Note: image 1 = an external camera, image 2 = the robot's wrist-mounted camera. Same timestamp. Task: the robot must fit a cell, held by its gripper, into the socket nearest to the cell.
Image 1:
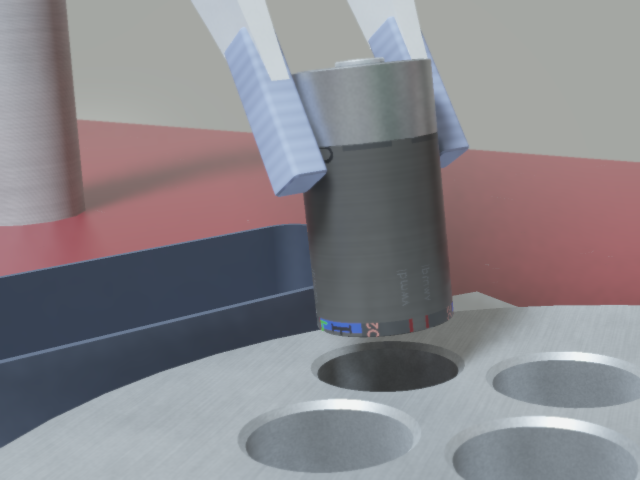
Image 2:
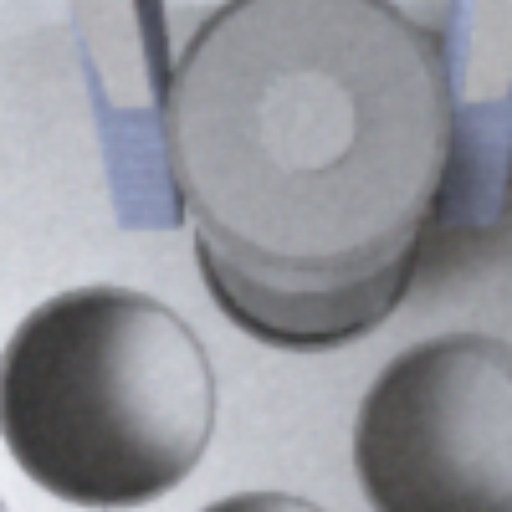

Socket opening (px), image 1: (387, 364)
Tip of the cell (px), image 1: (385, 319)
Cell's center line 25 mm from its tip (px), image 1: (375, 218)
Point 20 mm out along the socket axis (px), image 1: (384, 285)
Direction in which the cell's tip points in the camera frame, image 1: [0.11, 0.98, 0.15]
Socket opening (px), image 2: (307, 237)
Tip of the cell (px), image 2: (309, 227)
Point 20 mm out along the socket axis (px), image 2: (310, 222)
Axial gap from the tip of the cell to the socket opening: 11 mm
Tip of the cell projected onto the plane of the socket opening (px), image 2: (308, 235)
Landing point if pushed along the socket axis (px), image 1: (387, 364)
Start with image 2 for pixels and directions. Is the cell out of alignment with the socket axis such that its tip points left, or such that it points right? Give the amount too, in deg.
1° right
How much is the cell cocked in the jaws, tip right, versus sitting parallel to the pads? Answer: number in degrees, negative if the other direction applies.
0
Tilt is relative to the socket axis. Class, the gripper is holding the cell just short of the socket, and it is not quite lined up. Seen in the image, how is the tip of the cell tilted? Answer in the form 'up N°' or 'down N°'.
down 4°
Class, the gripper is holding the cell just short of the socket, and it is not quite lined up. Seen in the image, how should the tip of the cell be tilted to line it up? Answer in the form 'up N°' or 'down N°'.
up 4°
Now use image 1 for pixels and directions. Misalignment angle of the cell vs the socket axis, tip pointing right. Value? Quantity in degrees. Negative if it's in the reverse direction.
4
